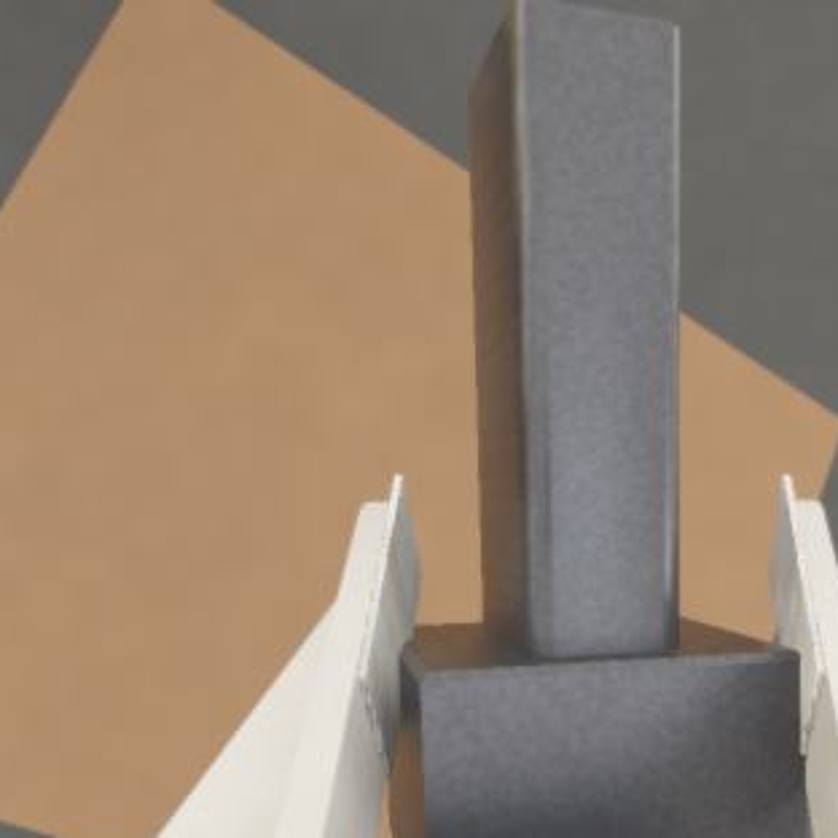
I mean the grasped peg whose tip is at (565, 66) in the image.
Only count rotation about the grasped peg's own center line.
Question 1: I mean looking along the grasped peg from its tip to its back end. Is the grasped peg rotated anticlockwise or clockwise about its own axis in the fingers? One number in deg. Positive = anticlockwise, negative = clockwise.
17

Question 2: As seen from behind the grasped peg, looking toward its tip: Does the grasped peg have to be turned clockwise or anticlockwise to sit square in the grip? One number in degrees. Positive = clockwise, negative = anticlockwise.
-17

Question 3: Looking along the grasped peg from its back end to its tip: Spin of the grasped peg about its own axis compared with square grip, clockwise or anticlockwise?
clockwise

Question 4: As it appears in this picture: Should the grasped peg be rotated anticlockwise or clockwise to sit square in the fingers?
anticlockwise
